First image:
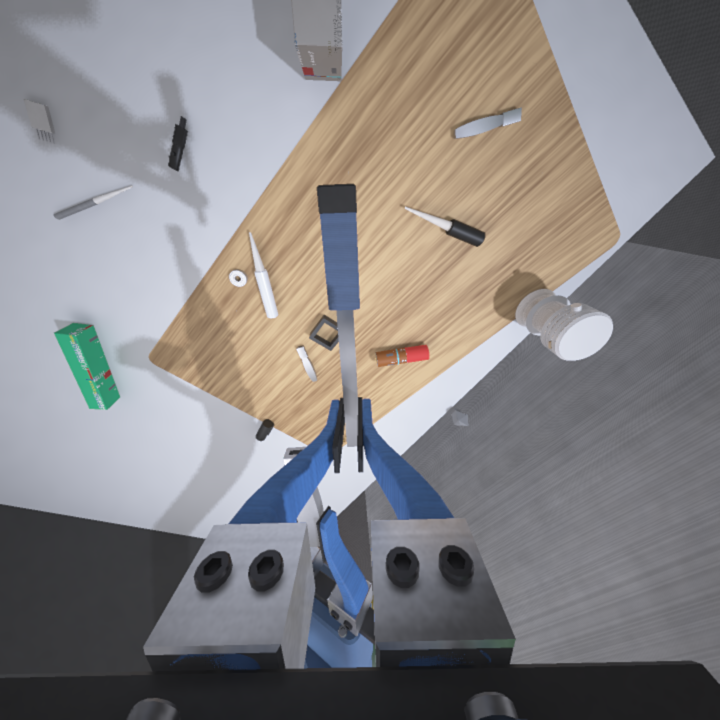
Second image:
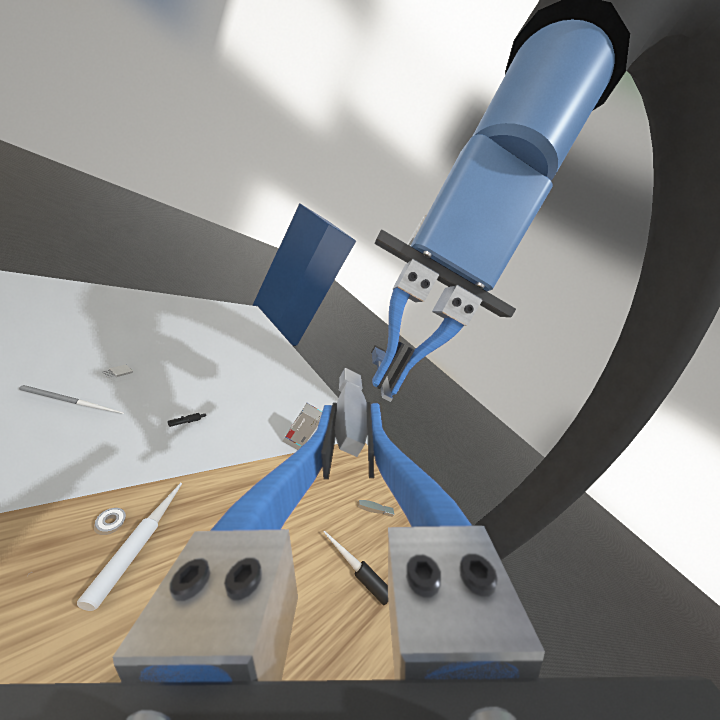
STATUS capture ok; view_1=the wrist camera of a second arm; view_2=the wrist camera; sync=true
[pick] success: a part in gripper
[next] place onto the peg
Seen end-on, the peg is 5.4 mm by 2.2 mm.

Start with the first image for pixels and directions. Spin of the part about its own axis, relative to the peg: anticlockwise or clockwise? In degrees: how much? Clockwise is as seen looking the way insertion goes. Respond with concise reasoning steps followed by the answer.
Across its leading end, its midline runs from [284, 453] to [307, 451]
Matched to the peg, that would run from [284, 452] to [307, 451]
So it's rolled about 0°
Answer: 0°
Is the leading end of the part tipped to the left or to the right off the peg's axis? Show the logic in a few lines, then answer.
Leading end at [296, 452]
50 mm back along its center line: [314, 530]
If it were straight, that would be at [310, 526]
The difference has a component of 4.0 px to the right
At about 2.12 px/mm, that's 4.0 / 2.12 = 1.9 mm
Its back end leans asin(1.9 / 50) = 2° that way, so its leading end points to the left
Answer: left
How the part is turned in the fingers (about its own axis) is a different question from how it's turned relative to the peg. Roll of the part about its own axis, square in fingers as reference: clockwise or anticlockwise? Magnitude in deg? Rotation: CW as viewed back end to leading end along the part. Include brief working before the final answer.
Across its leading end, its midline runs from [284, 453] to [307, 451]
Square in the fingers, that would run from [287, 448] to [304, 456]
So it's rolled about 30° clockwise
Answer: 30° clockwise
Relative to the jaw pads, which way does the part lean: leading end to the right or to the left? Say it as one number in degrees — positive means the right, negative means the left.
-3
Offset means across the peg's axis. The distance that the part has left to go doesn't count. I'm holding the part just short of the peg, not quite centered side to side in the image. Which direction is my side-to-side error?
Leftward.
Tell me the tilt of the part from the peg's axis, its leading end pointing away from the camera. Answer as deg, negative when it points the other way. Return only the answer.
+2
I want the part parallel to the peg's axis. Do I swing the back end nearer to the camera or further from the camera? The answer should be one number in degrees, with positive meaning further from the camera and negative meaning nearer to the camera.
+2
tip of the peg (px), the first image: [353, 444]
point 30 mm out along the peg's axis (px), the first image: [356, 492]
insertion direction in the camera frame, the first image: [-0.04, -0.90, -0.43]
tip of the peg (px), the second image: [387, 398]
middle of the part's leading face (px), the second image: [350, 376]
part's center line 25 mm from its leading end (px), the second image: [350, 397]
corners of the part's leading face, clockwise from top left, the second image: [345, 367], [361, 375], [355, 385], [339, 377]
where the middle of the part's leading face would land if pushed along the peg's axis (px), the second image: [350, 375]
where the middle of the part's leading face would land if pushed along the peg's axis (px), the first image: [295, 450]
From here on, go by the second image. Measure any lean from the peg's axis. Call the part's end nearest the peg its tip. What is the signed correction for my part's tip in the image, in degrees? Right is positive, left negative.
3°
